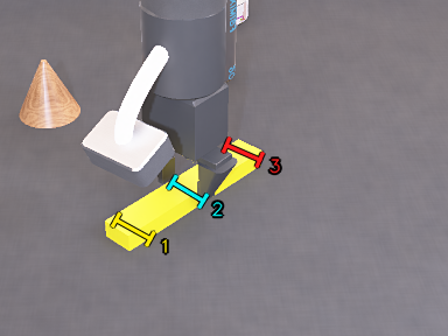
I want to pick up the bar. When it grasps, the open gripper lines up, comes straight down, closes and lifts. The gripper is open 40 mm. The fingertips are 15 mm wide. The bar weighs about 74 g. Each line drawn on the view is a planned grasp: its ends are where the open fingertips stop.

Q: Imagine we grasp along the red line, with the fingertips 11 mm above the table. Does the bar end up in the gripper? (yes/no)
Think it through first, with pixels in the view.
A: Open fingertips: (226, 145) and (259, 159)
Way in: clear.
The fingers overlap it by 6 mm from their tips.
Width at the pads: 29 mm
Once gripped, the pads press on it head-on.
Weight: about 74 g
Center of mass: (188, 191), 79 mm horizontally from the middle of where it's gripped
The pads can hold that.
Answer: yes
